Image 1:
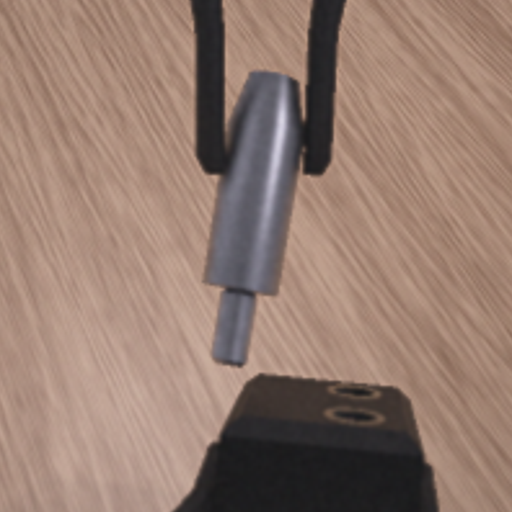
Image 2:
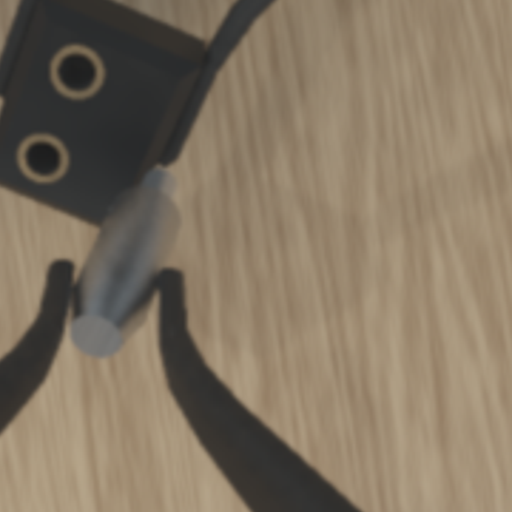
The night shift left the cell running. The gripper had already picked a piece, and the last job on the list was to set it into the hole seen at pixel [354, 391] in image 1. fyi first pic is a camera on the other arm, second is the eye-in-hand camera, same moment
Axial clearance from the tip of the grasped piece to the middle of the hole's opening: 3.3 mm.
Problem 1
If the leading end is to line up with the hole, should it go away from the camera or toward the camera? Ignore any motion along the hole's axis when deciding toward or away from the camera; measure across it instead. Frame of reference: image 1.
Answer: away

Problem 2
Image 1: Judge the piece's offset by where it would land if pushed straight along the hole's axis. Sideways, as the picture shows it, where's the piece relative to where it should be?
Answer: Too far left

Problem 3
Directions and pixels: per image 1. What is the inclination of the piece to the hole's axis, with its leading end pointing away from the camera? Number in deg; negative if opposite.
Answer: -10

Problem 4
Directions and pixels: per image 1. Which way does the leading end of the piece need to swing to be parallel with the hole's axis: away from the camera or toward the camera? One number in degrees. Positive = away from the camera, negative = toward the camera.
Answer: 10

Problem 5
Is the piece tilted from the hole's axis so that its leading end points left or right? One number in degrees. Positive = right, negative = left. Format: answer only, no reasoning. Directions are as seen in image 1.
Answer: -5

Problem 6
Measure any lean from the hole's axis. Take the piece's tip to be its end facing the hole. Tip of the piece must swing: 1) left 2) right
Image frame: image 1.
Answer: 2
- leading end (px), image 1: (227, 365)
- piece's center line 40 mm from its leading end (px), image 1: (274, 79)
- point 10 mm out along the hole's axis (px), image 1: (361, 326)
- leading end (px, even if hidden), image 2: (161, 180)
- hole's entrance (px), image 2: (43, 158)
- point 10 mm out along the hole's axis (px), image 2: (31, 183)
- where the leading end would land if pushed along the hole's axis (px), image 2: (163, 172)
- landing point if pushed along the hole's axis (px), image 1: (226, 387)

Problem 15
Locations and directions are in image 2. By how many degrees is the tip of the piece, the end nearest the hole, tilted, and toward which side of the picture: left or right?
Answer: 5° to the right

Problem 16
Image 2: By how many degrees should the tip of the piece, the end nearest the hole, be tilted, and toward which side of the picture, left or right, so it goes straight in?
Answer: 5° to the left
